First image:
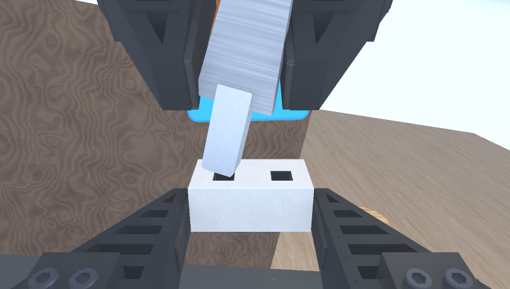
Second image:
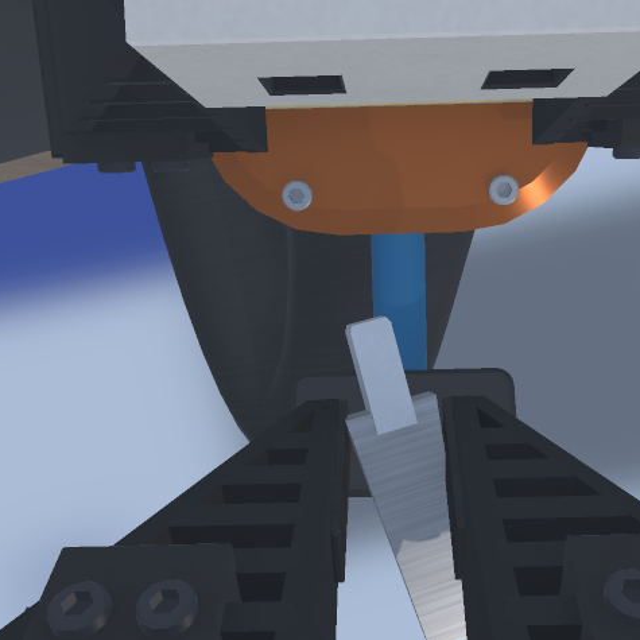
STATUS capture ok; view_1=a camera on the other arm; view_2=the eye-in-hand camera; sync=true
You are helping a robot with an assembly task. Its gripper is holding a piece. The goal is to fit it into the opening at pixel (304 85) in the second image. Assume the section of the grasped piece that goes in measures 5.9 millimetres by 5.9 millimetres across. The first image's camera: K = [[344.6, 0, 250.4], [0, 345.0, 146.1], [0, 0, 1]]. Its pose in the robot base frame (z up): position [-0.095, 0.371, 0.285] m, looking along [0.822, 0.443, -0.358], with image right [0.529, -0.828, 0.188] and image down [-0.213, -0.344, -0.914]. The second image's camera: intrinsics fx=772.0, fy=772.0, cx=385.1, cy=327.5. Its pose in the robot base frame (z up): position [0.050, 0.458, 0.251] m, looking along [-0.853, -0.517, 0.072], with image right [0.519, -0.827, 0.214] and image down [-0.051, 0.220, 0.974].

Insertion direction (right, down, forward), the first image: [0.00, 0.93, 0.37]

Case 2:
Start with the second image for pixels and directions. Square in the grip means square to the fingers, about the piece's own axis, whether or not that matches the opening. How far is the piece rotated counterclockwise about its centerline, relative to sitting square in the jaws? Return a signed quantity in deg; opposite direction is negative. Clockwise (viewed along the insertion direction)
-11
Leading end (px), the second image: (365, 320)

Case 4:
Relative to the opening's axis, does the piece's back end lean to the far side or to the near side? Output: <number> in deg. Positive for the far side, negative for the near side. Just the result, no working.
-1
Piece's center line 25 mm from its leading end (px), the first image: (251, 29)
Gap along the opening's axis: 23 mm
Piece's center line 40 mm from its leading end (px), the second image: (435, 582)
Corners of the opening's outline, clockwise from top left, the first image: (215, 171), (233, 171), (233, 180), (213, 180)
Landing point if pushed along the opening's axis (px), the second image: (361, 154)
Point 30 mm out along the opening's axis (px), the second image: (316, 432)
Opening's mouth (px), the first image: (224, 175)
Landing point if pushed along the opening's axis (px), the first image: (224, 268)
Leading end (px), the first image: (220, 167)

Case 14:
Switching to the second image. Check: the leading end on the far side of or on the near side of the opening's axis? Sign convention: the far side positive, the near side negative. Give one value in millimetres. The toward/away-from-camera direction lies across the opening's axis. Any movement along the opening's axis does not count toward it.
+43

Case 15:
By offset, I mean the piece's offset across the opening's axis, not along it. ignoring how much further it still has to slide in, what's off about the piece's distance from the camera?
it's too far
